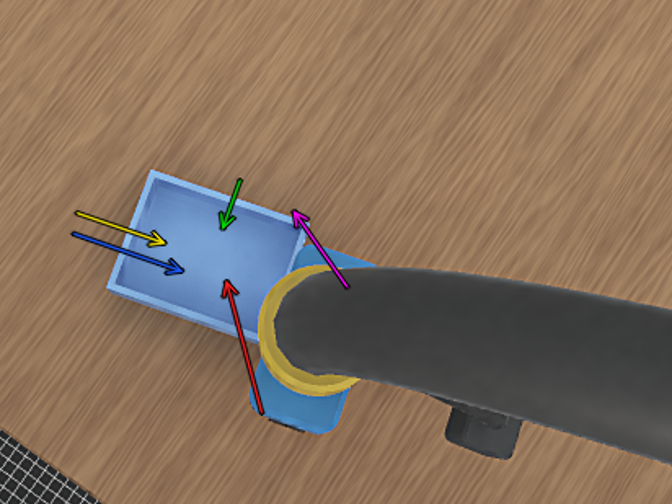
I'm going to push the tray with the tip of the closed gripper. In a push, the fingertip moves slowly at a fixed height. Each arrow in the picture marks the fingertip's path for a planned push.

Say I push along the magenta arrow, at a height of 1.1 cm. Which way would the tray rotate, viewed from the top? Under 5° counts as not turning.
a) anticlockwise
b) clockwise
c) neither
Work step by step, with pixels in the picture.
The push goes from (347, 286) to (294, 212).
In the picture, it goes mostly up.
The center of mass is at (209, 260).
The push's line passes right of the center of mass.
Pushing up, right of the center of mass, turns it counterclockwise.
Answer: a
